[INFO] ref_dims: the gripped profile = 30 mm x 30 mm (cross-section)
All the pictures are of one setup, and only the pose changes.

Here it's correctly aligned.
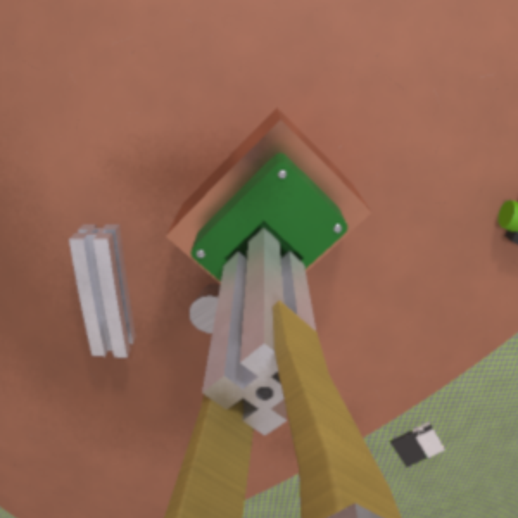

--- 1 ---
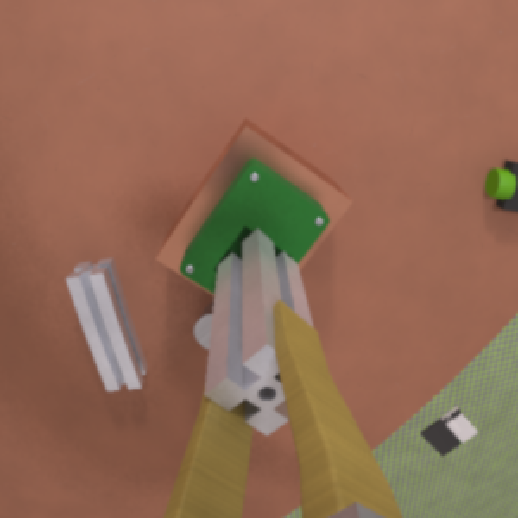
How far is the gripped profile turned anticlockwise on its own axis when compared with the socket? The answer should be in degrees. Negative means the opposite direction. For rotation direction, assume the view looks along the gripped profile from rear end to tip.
-9
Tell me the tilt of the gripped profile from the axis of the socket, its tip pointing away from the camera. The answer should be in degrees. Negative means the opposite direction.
-3
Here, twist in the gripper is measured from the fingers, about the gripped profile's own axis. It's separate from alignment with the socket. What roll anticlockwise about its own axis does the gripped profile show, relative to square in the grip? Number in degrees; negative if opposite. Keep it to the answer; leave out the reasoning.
0
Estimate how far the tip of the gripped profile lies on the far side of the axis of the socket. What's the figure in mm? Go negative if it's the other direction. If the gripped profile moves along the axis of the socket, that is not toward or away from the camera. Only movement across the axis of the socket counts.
-2.4
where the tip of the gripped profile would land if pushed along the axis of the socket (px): [257, 259]
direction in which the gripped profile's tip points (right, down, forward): [-0.04, -0.34, 0.94]
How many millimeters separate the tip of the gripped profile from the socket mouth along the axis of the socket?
Hard to tell from this far: roughly 0 to 23 mm. A closer look would settle it.

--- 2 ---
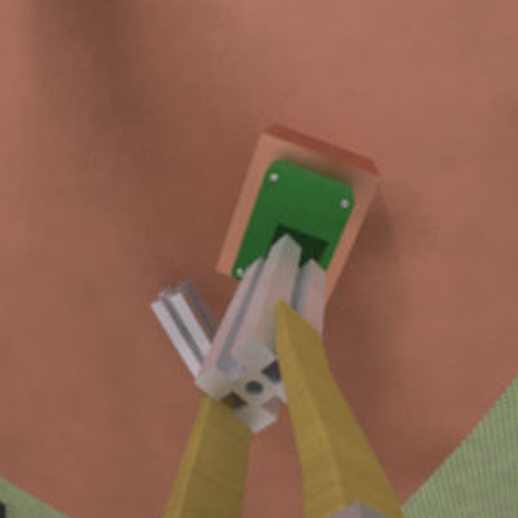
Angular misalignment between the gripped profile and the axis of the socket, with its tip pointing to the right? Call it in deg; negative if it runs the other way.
0
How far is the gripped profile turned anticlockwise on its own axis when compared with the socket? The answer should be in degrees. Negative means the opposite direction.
-26
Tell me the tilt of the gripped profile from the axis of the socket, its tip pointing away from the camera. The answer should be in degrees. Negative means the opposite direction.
0
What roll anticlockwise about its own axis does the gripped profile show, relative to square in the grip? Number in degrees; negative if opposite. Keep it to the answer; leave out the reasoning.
0
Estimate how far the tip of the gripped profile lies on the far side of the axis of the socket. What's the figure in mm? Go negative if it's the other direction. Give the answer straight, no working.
-1.3
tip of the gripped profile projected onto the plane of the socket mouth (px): [291, 253]
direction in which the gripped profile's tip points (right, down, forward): [0.15, -0.29, 0.95]
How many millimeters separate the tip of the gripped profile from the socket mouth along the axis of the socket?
Hard to tell from this far: roughly 14 to 42 mm. A closer look would settle it.
